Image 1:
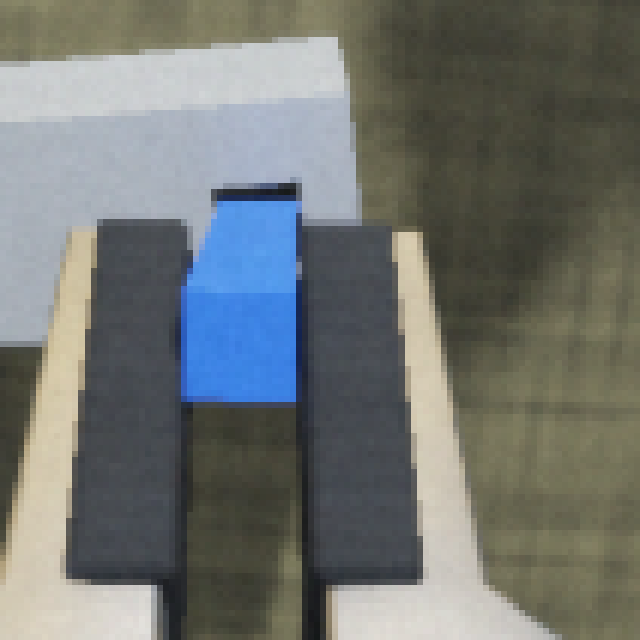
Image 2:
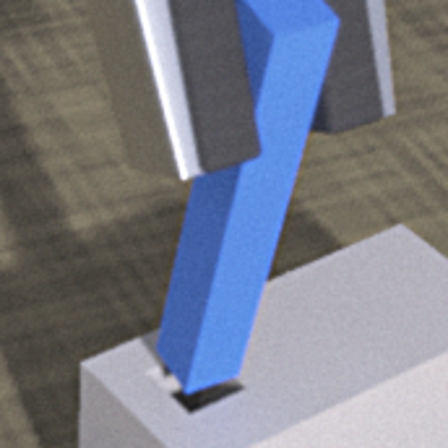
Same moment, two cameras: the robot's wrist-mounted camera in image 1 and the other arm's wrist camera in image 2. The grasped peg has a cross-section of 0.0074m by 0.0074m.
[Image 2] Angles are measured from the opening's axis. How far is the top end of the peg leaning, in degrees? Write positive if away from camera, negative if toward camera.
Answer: -7°

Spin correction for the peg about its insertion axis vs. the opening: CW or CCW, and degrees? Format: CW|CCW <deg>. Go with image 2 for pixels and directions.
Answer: CCW 6

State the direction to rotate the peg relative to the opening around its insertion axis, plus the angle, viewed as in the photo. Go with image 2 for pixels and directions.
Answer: counterclockwise, 6°

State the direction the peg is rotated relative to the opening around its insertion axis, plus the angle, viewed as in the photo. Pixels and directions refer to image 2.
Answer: clockwise, 6°

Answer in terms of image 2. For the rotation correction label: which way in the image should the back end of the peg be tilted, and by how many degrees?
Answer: Left, 6°

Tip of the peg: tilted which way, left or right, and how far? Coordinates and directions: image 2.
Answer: 6° to the left
